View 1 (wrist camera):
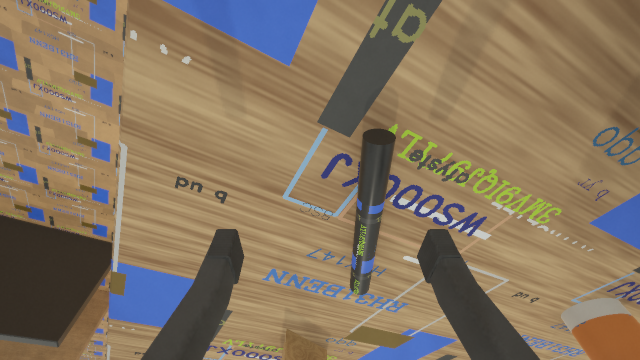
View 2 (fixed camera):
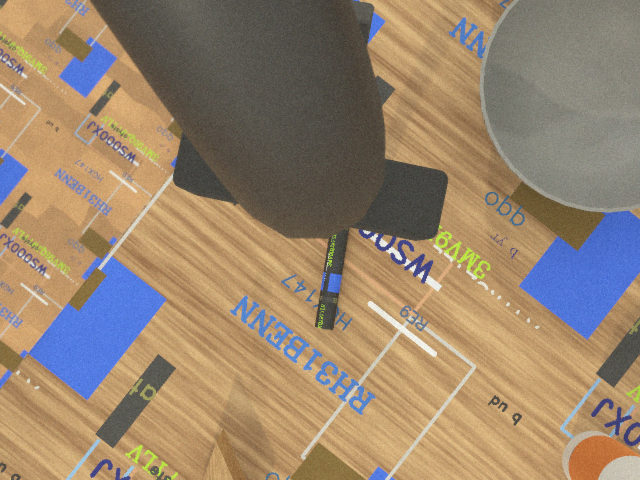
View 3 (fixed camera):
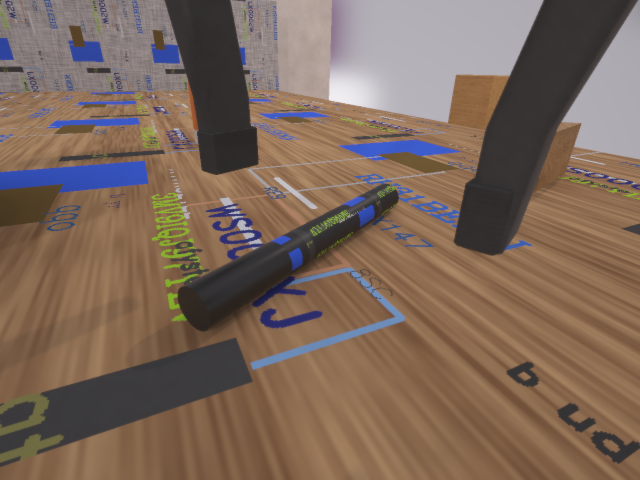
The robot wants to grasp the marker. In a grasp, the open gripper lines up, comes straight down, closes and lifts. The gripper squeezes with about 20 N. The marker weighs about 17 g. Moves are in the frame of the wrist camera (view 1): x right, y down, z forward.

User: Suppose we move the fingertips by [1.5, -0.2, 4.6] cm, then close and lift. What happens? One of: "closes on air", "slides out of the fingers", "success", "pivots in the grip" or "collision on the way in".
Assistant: success

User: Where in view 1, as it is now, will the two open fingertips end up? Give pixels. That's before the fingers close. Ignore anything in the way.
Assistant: [285, 224] and [418, 224]

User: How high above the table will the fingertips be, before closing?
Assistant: 0.5 cm

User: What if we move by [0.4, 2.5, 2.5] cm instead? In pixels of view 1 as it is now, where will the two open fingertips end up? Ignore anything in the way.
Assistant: [261, 275] and [412, 274]

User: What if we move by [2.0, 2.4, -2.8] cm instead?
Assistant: [272, 325] and [501, 323]

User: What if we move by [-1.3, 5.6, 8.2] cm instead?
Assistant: [255, 289] and [365, 288]

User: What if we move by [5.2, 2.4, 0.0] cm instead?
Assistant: [349, 292] and [527, 291]

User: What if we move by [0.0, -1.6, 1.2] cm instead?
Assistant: [248, 207] and [412, 208]

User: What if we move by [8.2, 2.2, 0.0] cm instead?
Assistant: [411, 288] and [588, 287]

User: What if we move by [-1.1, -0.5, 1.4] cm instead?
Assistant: [227, 228] and [391, 228]

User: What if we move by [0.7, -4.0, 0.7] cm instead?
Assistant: [259, 161] and [430, 162]
